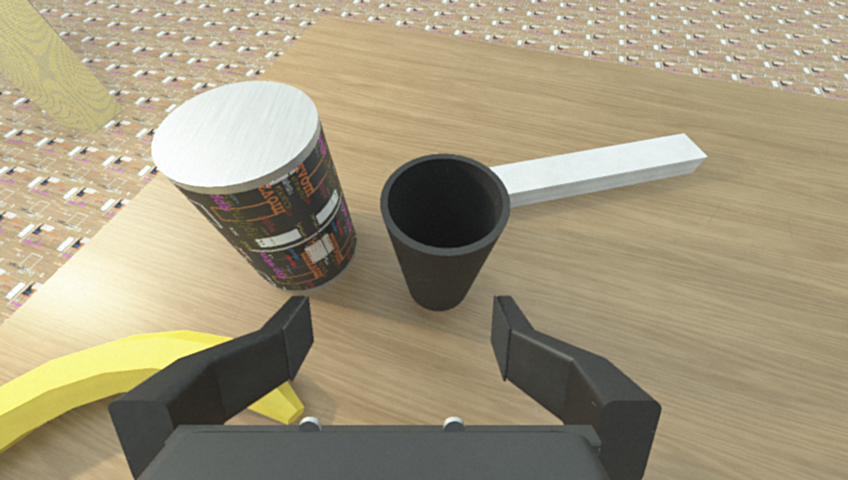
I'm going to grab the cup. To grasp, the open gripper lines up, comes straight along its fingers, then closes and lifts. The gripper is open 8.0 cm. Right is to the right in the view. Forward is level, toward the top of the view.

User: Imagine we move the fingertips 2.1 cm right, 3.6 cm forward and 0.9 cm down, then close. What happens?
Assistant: It's held firmly, and lifts cleanly.

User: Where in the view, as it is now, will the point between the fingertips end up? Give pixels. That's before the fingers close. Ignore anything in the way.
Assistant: [444, 258]

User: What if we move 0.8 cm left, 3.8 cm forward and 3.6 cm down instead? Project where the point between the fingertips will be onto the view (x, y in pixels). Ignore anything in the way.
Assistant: [394, 277]

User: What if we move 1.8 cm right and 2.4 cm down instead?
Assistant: [440, 334]
